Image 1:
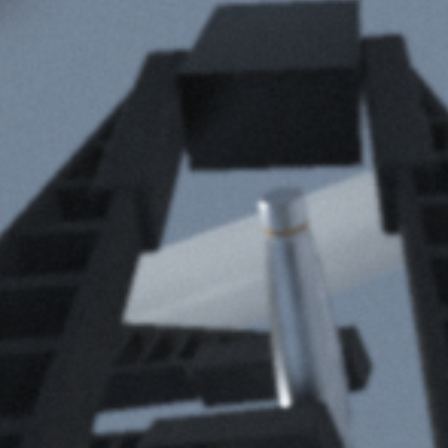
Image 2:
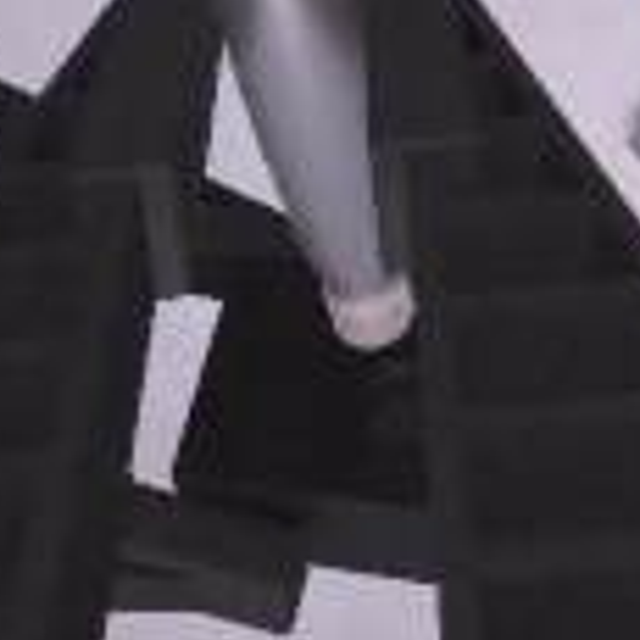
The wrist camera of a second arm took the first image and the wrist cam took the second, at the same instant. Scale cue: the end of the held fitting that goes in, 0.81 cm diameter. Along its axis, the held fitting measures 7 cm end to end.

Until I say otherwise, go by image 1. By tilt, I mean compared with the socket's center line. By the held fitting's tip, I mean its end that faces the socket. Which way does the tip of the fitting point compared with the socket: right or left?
Left
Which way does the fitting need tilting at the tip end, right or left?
Right
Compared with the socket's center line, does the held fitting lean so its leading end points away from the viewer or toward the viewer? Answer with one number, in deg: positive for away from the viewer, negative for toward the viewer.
7
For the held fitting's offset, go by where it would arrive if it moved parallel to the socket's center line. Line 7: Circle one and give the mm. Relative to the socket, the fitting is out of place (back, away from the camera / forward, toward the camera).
Forward, toward the camera, 1.6 mm
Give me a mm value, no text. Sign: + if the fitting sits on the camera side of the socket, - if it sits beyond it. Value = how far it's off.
1.6
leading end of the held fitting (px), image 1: (281, 196)
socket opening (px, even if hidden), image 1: (277, 106)
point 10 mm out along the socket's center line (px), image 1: (281, 157)
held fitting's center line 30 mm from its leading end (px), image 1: (306, 348)
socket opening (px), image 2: (402, 402)
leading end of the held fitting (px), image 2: (373, 314)
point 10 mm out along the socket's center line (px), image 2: (396, 349)
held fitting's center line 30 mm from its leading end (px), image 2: (314, 90)
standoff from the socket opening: 0.0166 m
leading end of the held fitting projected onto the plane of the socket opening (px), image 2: (386, 403)
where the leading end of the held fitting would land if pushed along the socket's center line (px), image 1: (273, 110)
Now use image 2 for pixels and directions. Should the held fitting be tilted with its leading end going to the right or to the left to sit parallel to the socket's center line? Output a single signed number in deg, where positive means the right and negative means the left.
-5
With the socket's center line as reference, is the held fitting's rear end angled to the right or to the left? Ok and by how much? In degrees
left, 5 deg
